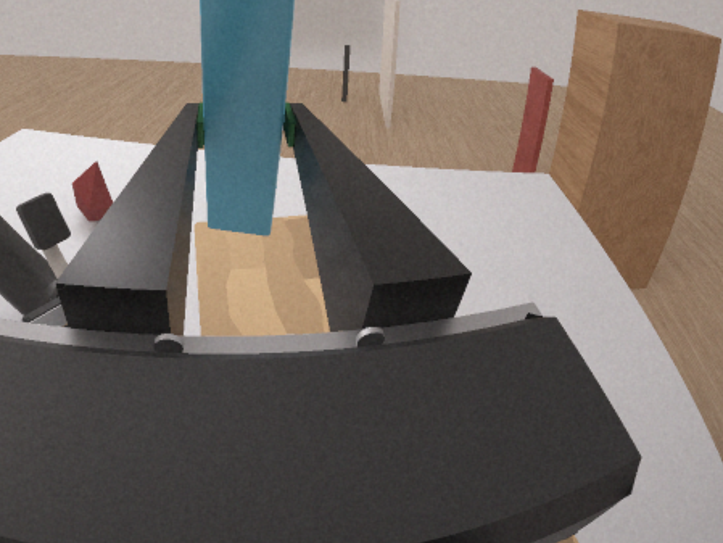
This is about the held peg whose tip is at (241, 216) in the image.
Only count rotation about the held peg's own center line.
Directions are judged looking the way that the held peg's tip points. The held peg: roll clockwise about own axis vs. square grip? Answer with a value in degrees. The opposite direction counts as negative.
10

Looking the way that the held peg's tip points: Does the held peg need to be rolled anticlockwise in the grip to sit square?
yes

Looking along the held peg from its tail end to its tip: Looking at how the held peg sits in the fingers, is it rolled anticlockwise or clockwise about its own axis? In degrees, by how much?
10° clockwise

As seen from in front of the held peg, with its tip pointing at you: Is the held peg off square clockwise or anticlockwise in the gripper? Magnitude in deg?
10° anticlockwise
